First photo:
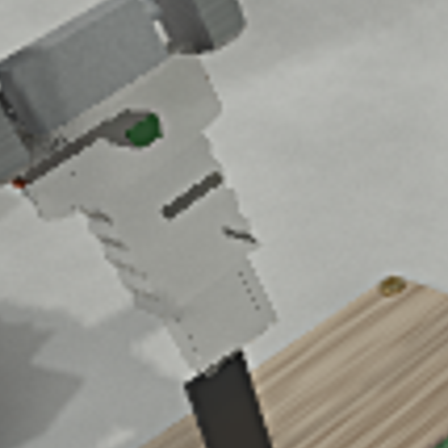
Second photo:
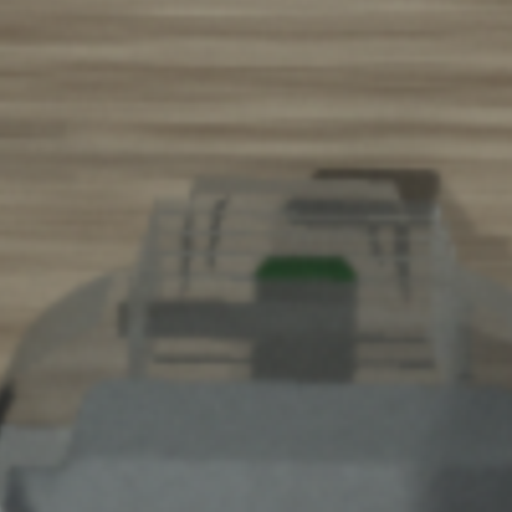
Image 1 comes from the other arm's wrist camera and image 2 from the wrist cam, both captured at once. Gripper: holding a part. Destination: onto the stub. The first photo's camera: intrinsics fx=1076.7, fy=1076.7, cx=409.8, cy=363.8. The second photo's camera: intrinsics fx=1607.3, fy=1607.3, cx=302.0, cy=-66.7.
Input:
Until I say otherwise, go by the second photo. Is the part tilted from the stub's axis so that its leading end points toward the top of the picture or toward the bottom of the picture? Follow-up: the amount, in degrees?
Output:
Up, 7.2°

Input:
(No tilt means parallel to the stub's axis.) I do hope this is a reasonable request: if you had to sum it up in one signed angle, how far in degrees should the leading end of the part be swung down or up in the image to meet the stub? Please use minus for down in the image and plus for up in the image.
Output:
-7.2°

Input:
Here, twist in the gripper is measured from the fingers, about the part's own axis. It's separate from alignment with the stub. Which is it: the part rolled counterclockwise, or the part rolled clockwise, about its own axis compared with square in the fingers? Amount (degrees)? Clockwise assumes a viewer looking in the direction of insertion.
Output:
Clockwise, 1.6°

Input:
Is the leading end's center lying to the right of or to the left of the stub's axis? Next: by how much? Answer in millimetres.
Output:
Left, 5.4 mm

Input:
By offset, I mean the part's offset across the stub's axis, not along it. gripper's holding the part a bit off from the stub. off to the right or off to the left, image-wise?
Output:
to the left

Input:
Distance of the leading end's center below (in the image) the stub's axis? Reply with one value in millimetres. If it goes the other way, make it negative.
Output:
-0.2
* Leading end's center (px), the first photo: (235,343)
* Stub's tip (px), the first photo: (214,368)
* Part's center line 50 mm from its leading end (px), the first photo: (96,87)
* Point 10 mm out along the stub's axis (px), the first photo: (198,321)
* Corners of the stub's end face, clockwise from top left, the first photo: (181,385), (237,348), (245,351), (189,389)
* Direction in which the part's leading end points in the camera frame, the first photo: [0.33, 0.76, 0.56]
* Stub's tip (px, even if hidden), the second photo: (358,214)
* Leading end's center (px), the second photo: (293,214)
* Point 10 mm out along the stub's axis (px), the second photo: (349,232)
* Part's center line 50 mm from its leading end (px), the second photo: (303,463)
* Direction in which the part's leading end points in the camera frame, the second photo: [-0.02, -0.09, 1.00]
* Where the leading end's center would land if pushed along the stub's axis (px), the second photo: (295,211)
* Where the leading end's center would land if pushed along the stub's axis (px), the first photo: (237,352)

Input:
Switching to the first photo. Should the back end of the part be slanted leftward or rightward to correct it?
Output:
It should be slanted rightward.

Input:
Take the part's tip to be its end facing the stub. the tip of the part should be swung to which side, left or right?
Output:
left
